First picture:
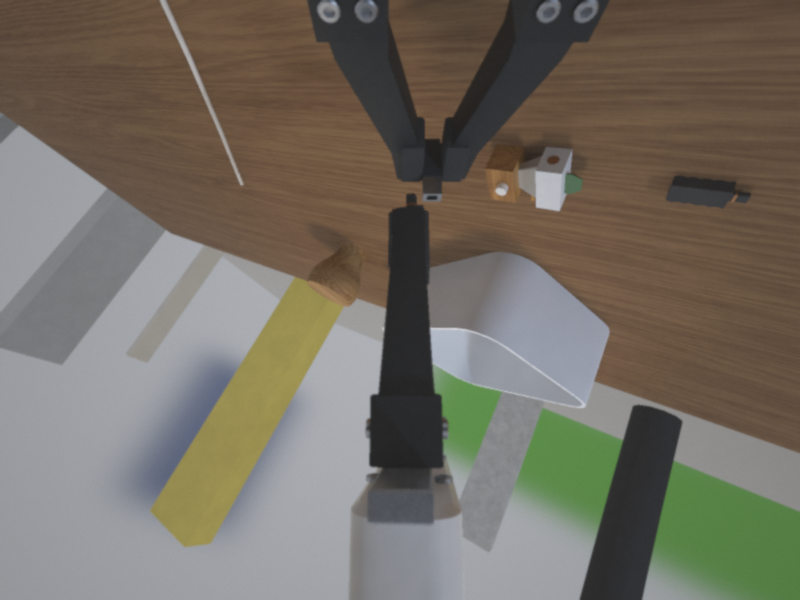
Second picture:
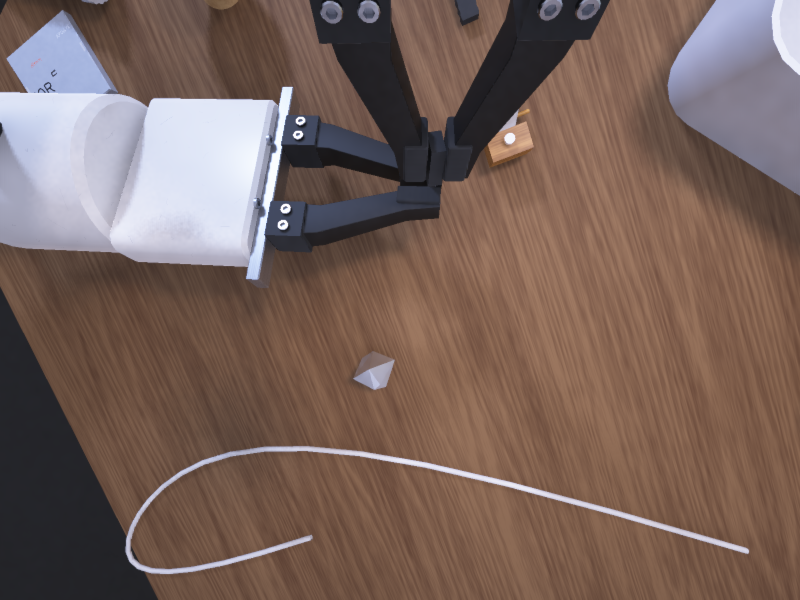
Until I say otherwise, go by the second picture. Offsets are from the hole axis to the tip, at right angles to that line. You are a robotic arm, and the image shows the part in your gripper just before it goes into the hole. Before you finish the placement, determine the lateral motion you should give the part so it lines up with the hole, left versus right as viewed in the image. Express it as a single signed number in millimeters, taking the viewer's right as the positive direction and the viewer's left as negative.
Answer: +1.6 mm
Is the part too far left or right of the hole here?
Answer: left
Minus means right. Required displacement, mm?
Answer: -1.6 mm
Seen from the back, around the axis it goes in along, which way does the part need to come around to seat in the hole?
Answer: Clockwise
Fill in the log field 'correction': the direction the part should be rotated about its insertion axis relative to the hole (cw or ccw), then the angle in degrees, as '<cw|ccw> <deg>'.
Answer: cw 14
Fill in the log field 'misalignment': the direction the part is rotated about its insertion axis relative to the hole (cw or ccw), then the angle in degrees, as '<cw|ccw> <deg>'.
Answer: ccw 14
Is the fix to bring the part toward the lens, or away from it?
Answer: Away from the lens, 8.2 mm.
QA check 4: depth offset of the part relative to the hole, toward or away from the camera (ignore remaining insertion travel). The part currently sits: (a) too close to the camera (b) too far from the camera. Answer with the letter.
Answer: a
